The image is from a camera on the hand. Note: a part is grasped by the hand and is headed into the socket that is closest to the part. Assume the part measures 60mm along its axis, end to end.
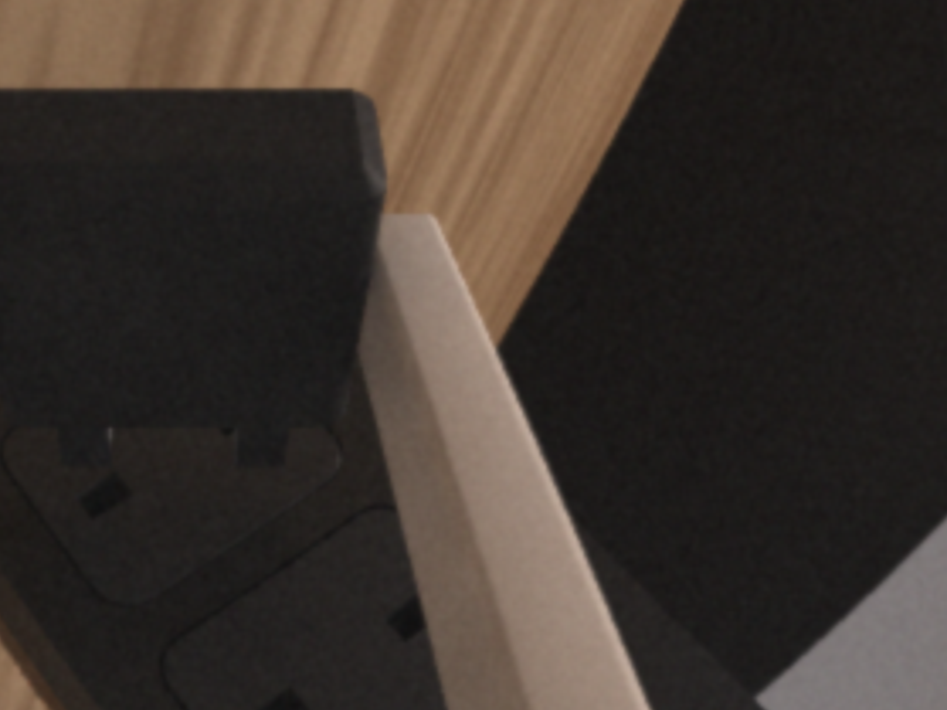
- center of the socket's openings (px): [170, 454]
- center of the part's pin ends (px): [173, 456]
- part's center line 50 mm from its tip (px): [173, 196]
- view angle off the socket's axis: 27 degrees
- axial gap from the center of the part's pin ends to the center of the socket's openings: 8.5 mm
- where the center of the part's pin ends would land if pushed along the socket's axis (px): [172, 484]
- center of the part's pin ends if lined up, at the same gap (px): [171, 424]
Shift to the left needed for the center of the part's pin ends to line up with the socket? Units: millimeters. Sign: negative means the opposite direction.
0.3
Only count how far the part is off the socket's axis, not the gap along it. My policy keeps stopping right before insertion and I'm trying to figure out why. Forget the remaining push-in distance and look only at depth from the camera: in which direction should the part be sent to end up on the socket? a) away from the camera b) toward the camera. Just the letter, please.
a
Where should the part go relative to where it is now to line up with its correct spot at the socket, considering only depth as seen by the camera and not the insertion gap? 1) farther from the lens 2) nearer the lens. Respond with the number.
1
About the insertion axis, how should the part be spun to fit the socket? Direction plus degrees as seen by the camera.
CCW 36°
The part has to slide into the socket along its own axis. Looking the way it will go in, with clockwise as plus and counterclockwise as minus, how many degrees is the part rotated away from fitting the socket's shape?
+36°
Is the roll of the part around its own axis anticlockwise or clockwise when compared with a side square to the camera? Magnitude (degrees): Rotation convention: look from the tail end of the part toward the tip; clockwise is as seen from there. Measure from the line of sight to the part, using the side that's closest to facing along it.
0 degrees
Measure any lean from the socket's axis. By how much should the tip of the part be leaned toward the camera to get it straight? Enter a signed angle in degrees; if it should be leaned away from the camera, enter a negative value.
-4°
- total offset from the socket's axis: 4.7 mm
